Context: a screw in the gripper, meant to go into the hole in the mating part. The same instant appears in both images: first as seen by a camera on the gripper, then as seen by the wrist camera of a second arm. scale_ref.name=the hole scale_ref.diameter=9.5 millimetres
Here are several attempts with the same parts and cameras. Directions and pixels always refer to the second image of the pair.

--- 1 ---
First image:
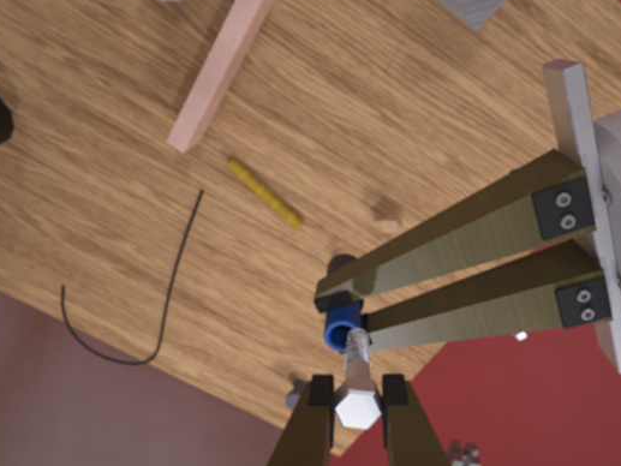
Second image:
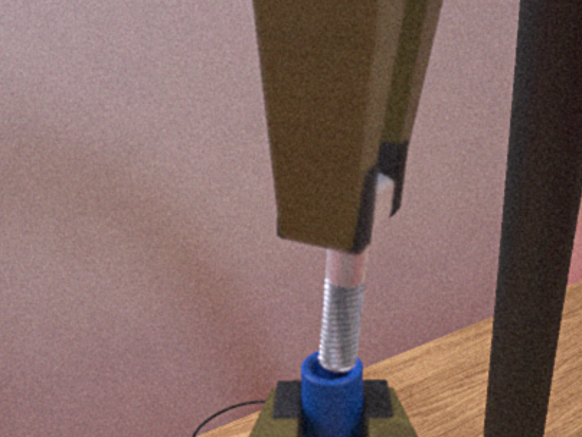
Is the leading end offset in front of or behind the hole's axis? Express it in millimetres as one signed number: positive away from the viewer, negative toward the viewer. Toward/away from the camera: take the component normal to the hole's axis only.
-6.4

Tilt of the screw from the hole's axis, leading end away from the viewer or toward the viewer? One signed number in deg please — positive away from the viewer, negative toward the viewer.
2
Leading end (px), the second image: [337, 360]
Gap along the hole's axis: 5.3 mm

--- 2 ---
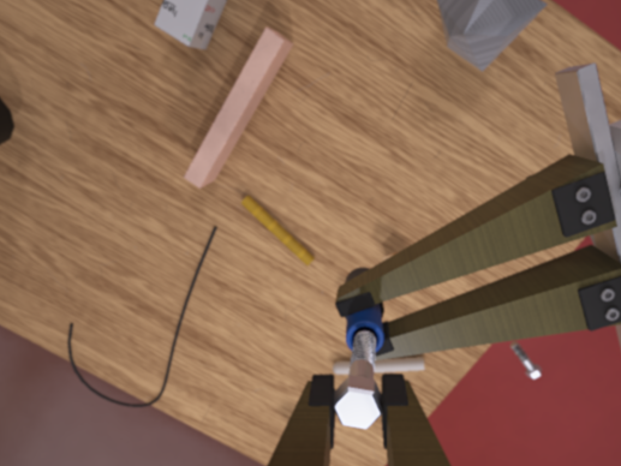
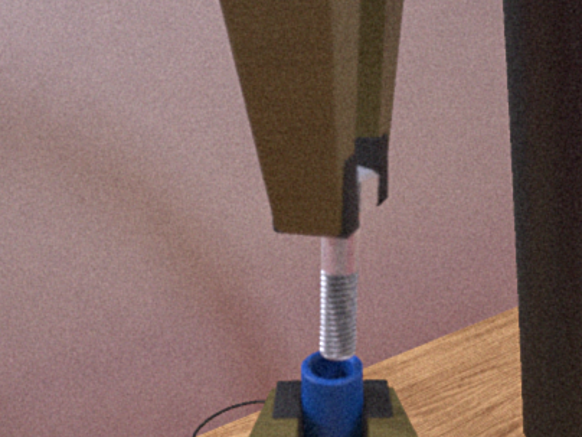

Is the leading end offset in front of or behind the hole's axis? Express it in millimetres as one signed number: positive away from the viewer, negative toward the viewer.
-0.5

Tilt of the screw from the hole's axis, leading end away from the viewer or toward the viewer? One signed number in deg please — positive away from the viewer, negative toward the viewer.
-4
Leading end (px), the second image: [337, 351]
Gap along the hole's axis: 3.8 mm

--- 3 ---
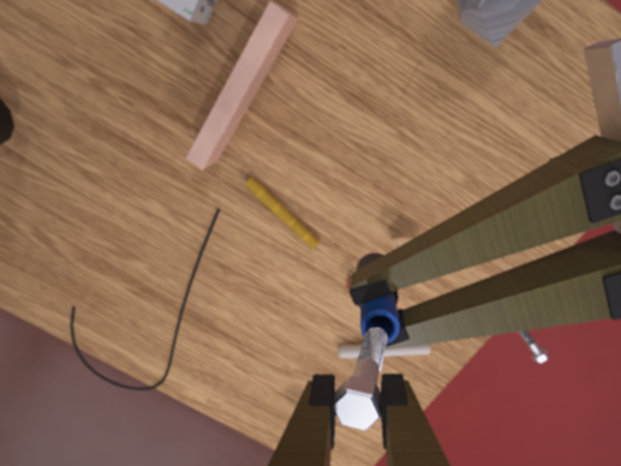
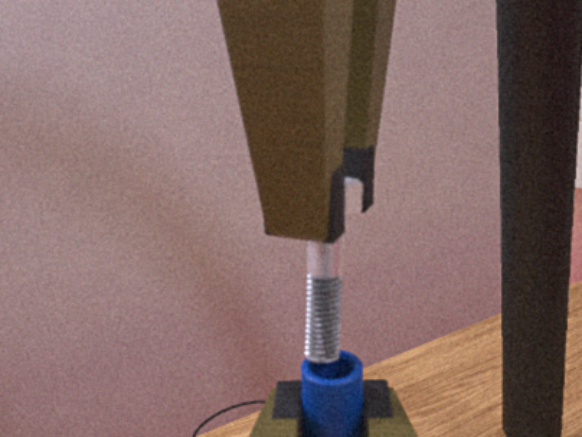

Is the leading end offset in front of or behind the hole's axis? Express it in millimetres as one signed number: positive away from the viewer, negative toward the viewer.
2.4

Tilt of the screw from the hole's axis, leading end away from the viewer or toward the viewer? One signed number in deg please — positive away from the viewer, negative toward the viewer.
-10
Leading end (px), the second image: [322, 356]
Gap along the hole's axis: 0.8 mm
